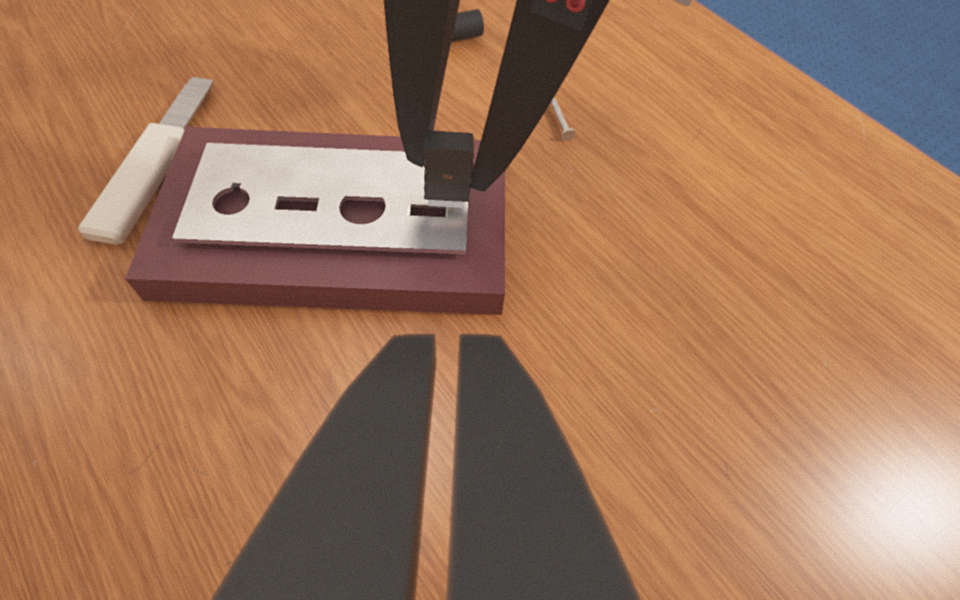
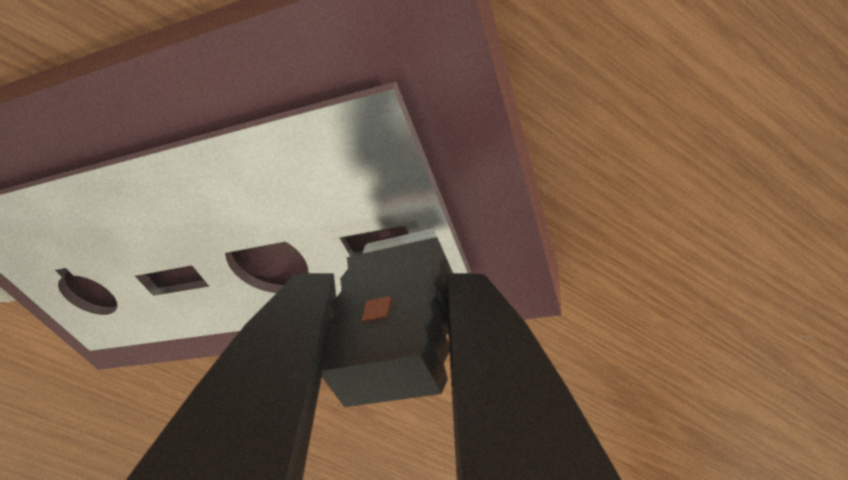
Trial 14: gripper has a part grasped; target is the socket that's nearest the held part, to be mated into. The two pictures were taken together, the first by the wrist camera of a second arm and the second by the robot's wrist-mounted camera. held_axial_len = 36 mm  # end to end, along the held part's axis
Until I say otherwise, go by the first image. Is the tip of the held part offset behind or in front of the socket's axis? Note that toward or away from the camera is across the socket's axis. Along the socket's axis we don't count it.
Behind
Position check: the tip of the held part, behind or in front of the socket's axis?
Behind
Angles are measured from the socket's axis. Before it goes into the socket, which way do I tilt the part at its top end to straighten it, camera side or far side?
Camera side
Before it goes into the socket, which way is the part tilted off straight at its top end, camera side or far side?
Far side
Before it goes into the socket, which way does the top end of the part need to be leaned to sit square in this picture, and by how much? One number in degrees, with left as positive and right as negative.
3°
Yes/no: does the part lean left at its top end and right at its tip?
no
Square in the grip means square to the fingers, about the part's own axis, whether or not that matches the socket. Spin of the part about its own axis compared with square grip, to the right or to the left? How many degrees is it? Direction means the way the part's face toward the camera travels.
Right, 20°
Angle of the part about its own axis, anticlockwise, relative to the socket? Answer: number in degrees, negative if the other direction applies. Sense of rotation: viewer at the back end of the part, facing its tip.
1
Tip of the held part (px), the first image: [446, 201]
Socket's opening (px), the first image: [427, 209]
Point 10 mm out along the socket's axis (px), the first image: [427, 194]
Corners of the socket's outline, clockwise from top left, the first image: [410, 202], [446, 204], [445, 215], [409, 214]
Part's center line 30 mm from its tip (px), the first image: [449, 151]
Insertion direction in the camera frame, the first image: [-0.04, 0.53, 0.85]
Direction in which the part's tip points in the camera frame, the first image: [-0.09, 0.55, 0.83]
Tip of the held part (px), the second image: [405, 246]
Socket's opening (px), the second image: [376, 245]
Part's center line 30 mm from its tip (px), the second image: [384, 355]
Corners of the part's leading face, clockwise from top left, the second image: [367, 243], [433, 228], [442, 250], [378, 264]
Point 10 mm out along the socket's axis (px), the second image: [367, 276]
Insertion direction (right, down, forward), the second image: [0.13, -0.67, 0.73]
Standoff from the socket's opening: 4.1 mm
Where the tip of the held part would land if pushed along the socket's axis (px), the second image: [407, 234]
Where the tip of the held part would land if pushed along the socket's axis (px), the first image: [446, 207]
